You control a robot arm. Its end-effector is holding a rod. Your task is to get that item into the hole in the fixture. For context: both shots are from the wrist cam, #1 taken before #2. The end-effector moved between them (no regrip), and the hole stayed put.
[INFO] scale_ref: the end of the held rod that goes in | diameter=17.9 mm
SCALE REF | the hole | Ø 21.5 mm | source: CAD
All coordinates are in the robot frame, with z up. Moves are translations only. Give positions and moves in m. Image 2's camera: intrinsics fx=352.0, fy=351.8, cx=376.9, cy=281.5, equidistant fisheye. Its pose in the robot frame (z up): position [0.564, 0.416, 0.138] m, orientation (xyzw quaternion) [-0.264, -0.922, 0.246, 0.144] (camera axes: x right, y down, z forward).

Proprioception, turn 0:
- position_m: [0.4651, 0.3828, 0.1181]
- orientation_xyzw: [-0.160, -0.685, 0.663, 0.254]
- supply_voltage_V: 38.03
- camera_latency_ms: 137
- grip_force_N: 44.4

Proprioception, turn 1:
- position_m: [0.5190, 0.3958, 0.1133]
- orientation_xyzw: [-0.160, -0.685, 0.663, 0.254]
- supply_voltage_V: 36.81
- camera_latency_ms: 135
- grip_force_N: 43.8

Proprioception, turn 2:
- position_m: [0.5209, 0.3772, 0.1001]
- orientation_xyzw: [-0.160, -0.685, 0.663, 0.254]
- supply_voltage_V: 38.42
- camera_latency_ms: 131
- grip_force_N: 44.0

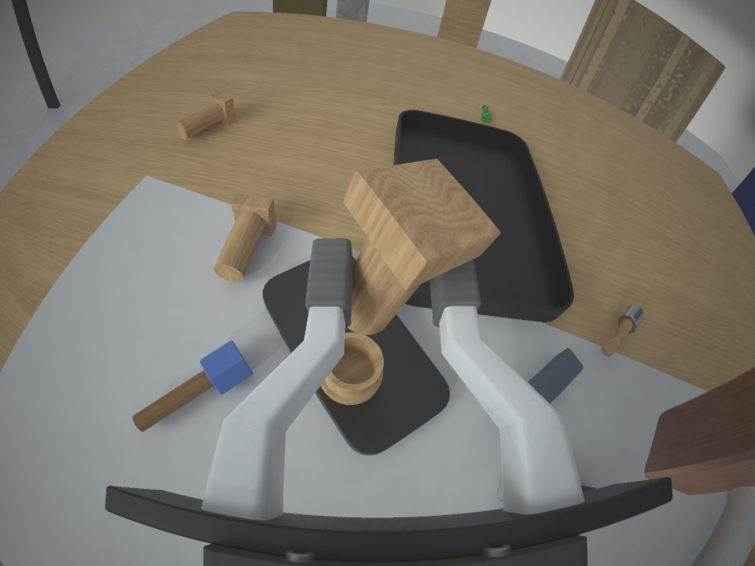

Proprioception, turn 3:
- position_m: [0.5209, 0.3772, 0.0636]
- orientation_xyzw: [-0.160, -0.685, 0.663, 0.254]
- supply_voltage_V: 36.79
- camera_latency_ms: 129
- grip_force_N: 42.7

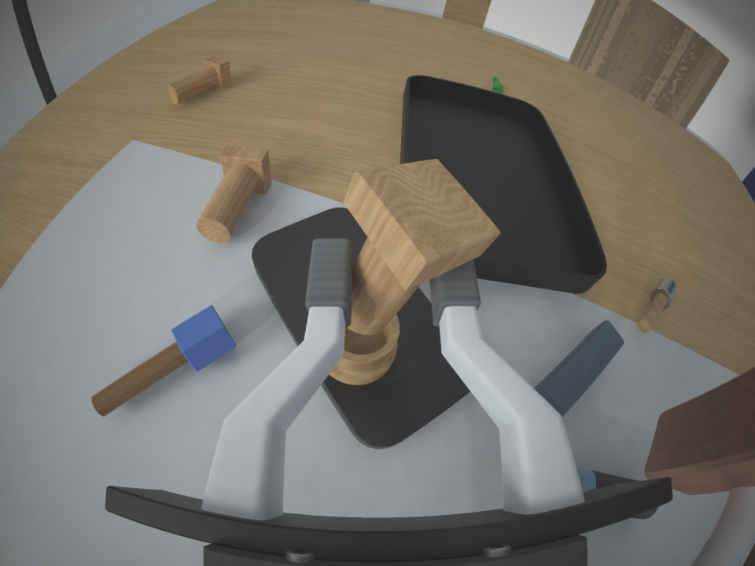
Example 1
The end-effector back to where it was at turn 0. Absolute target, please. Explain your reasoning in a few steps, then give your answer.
Now at [0.5209, 0.3772, 0.0636]
Move by [-0.0558, 0.0056, 0.0545]
x: 0.5209 - 0.0558 = 0.4651
y: 0.3772 + 0.0056 = 0.3828
z: 0.0636 + 0.0545 = 0.1181
Final answer: [0.4651, 0.3828, 0.1181]
